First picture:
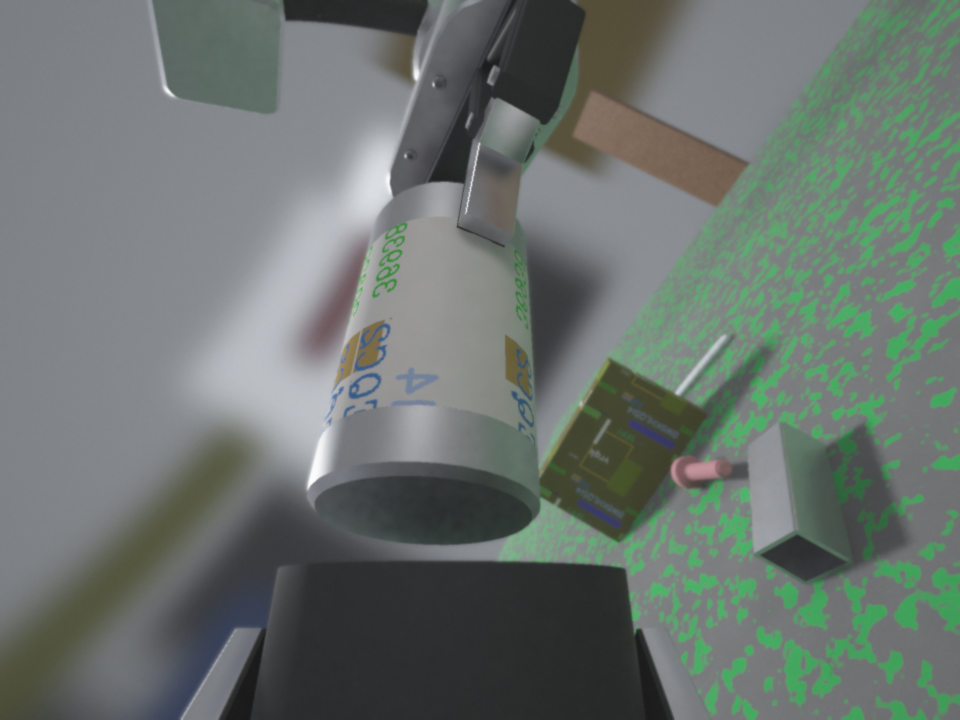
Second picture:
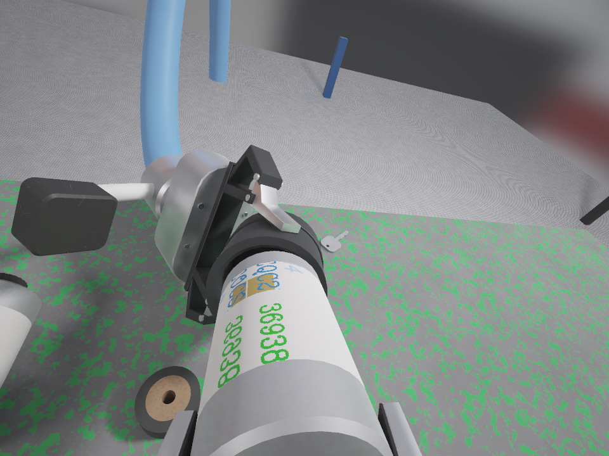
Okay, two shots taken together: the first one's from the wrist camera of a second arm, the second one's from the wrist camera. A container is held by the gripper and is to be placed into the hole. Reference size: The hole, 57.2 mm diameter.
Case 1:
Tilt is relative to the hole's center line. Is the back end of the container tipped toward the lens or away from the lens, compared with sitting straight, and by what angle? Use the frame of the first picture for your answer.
Away from the lens, 9°

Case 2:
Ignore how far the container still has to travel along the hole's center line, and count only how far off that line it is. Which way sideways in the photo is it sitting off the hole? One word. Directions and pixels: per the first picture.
left

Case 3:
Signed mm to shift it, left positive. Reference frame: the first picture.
-7.2 mm

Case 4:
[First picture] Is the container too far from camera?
Yes

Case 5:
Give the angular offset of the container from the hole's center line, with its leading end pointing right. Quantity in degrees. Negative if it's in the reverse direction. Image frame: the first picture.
-2
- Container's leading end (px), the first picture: (424, 517)
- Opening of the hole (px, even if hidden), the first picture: (455, 571)
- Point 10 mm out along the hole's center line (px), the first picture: (456, 522)
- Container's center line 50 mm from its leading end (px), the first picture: (440, 345)
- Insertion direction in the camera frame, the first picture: [0.00, 0.89, -0.46]
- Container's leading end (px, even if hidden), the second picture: (272, 294)
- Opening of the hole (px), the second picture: (267, 294)
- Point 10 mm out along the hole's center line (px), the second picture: (265, 303)
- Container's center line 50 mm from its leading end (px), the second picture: (280, 365)
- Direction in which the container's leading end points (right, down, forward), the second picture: [-0.16, -0.34, 0.93]
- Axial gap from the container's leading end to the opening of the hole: 11.4 mm
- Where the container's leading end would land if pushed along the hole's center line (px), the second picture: (274, 284)
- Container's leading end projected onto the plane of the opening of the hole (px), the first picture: (421, 571)

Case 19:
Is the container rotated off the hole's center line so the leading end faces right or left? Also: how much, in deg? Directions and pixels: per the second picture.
Left, 8°
